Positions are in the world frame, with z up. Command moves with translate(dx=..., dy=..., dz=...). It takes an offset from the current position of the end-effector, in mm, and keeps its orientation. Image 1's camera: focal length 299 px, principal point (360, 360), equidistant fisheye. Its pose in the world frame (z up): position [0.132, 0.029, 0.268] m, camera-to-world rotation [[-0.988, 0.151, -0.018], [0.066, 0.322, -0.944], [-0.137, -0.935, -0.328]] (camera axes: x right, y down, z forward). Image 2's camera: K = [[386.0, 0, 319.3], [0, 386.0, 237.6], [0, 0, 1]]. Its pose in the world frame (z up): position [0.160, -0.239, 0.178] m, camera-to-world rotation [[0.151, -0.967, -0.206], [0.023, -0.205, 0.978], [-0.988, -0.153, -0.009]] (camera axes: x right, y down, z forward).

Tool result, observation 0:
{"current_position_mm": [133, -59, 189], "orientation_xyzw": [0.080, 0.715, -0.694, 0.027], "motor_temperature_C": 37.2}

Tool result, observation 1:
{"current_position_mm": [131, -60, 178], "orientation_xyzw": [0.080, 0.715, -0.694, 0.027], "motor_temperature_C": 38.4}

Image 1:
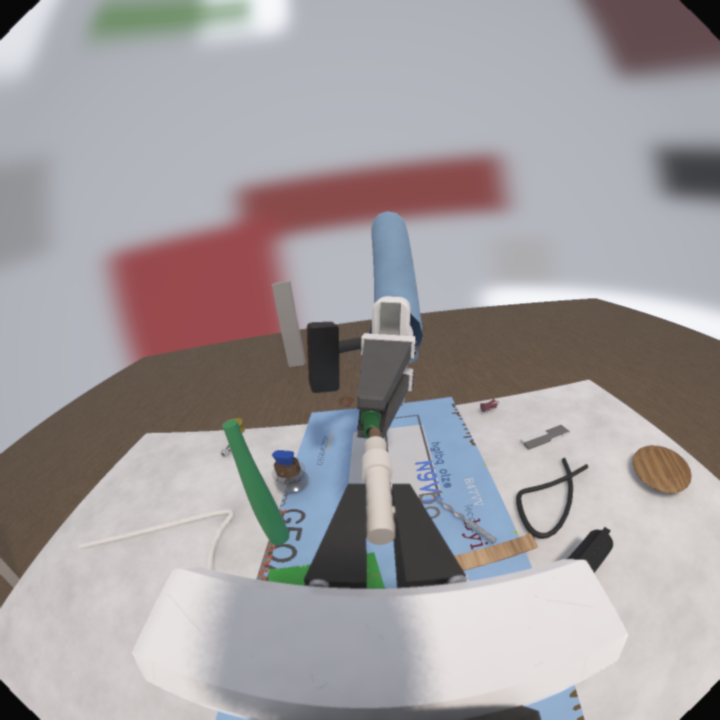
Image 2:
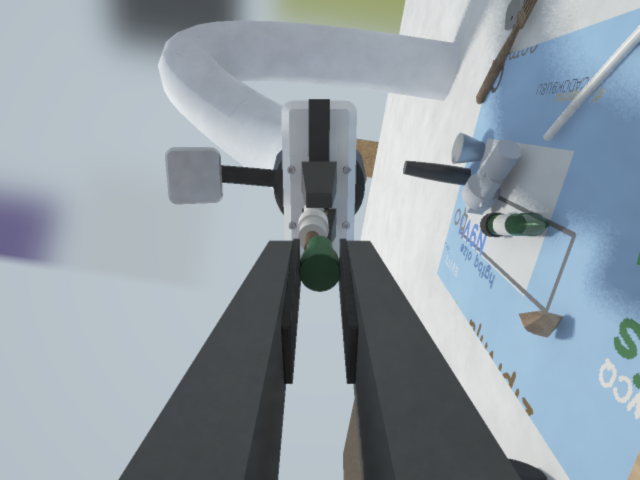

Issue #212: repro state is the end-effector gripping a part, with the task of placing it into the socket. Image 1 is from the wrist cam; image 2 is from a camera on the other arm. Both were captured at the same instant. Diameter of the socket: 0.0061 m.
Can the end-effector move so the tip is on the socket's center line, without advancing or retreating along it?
translate(dx=2, dy=0, dz=-3)
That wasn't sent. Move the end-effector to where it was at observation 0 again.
translate(dx=2, dy=1, dz=11)
